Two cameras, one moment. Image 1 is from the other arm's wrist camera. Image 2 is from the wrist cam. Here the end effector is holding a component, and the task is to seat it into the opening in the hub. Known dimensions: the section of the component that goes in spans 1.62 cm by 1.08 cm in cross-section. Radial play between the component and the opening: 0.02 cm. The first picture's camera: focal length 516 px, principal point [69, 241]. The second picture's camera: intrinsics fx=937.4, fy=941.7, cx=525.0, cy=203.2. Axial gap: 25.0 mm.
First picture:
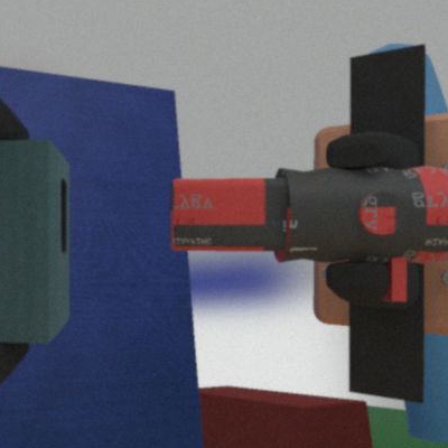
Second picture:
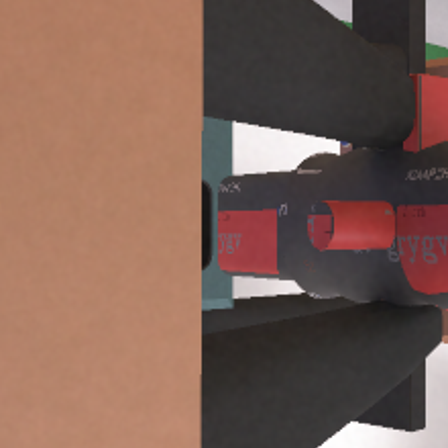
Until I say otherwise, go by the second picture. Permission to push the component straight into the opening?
Yes. It's lined up and straight, so slide it straight in.
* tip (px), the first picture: [171, 215]
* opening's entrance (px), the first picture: [64, 216]
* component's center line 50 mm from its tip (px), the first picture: [402, 215]
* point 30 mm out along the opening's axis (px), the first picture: [193, 215]
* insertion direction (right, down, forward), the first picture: [-0.99, 0.00, 0.11]
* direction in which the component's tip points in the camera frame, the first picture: [-0.99, 0.00, 0.11]
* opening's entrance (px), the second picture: [181, 225]
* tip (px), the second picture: [247, 225]
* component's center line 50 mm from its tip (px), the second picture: [437, 224]
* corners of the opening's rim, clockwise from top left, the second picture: [150, 178], [210, 180], [210, 269], [150, 272]
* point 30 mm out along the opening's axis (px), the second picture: [261, 225]
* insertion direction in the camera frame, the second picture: [-0.69, 0.01, 0.72]
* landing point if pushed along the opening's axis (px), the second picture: [182, 225]
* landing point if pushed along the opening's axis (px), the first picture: [63, 216]
